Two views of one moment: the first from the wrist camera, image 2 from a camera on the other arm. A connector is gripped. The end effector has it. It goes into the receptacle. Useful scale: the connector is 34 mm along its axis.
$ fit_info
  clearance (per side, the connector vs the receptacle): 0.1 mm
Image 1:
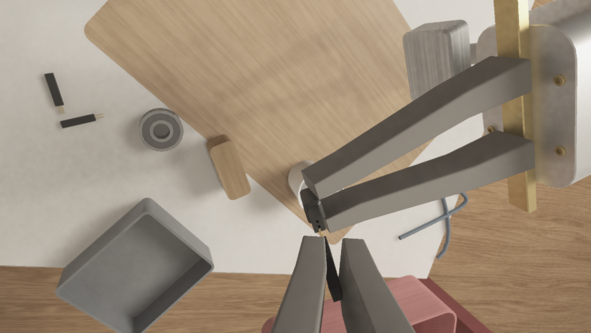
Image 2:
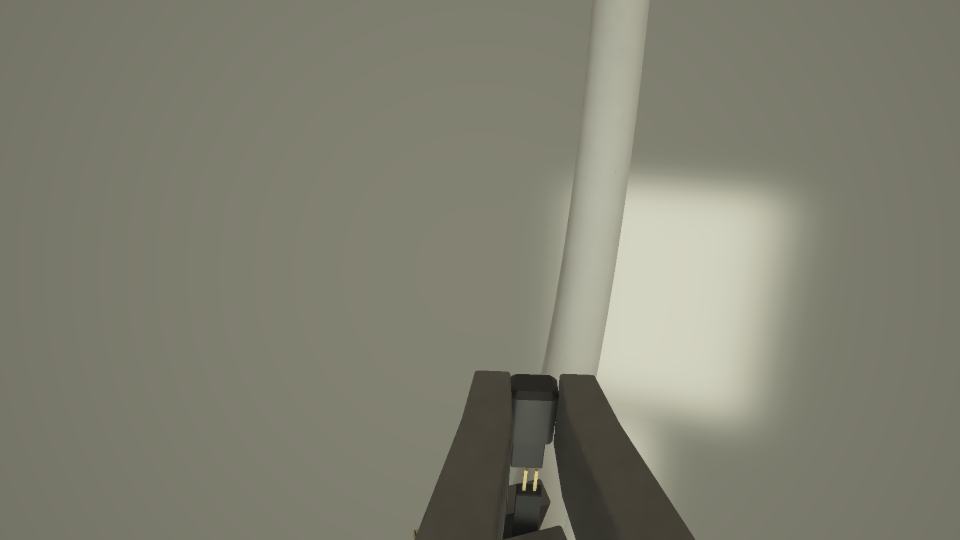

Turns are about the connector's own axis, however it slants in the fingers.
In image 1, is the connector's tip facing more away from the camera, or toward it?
away
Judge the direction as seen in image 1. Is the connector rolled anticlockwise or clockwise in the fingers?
anticlockwise
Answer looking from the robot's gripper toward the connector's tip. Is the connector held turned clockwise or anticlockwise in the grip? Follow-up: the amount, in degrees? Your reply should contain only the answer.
21° anticlockwise
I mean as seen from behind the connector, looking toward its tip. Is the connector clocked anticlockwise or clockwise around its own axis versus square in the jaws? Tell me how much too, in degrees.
21° anticlockwise
